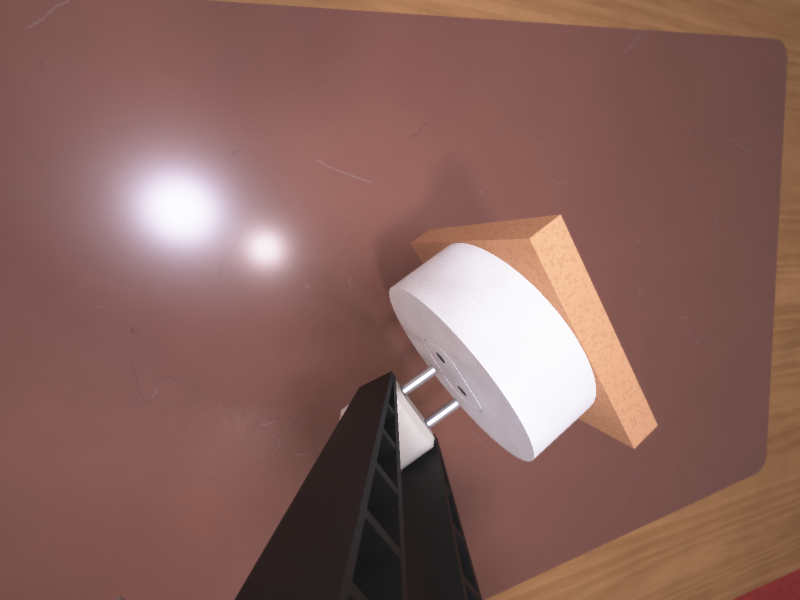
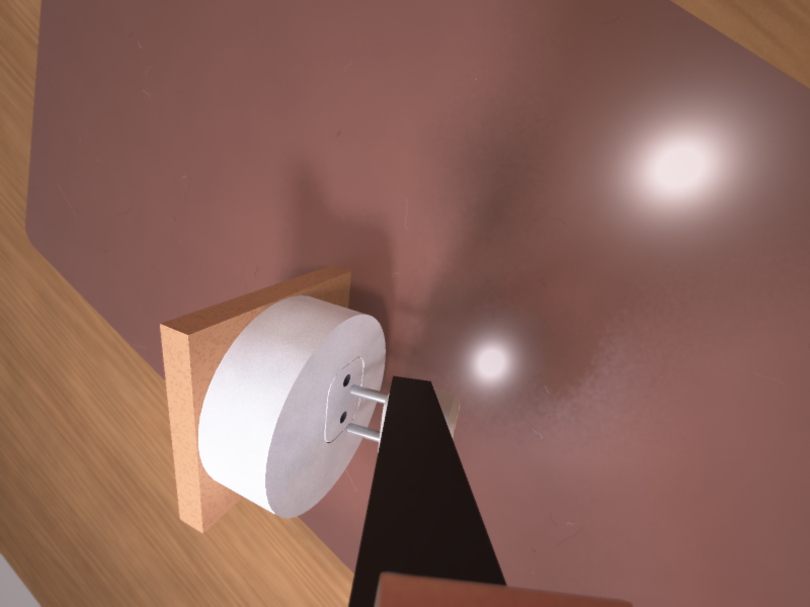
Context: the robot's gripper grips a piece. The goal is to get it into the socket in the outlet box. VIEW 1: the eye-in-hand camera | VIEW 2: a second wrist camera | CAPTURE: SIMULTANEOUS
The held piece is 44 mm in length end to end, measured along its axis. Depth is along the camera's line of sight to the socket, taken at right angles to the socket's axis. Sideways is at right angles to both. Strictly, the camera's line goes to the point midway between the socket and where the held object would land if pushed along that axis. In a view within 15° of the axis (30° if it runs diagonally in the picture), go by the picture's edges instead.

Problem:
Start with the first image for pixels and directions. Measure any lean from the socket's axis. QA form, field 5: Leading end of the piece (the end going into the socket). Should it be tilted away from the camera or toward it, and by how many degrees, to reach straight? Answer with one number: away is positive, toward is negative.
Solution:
8°
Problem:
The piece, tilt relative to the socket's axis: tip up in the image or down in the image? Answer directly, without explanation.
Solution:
Down
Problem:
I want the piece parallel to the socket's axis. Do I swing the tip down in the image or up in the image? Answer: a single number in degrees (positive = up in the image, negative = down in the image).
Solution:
4
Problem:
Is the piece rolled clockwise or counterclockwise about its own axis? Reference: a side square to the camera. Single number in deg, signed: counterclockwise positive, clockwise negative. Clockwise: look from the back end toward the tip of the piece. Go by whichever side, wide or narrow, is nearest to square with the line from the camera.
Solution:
-32
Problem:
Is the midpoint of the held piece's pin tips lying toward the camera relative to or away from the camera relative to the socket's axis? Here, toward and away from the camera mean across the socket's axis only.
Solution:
Toward
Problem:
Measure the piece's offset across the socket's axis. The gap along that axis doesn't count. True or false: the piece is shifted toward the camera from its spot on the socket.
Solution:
True
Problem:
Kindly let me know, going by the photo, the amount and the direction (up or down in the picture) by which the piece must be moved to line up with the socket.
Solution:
Up, 2 mm
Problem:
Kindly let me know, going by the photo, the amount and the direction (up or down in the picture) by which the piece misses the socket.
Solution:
Down, 2 mm
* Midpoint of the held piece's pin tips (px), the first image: (446, 385)
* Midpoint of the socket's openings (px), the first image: (451, 374)
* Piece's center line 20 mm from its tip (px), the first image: (406, 413)
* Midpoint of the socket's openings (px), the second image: (345, 399)
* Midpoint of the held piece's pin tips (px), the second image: (349, 408)
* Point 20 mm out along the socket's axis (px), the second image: (386, 416)
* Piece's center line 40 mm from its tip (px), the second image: (443, 435)
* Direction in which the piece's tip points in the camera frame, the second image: [-0.96, -0.21, 0.21]
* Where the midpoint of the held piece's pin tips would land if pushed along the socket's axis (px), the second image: (339, 404)
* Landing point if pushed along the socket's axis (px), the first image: (456, 377)
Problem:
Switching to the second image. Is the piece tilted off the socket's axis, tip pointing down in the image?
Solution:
Yes
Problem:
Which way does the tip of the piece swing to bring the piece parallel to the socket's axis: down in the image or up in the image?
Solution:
Up
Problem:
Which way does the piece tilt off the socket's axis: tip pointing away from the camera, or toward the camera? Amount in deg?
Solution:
Toward, 6°
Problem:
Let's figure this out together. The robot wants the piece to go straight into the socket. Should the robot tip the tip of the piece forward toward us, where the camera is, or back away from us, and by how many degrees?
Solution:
Back away from us, 6 degrees.
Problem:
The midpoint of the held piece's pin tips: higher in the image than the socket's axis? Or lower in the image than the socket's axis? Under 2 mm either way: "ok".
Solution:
Lower
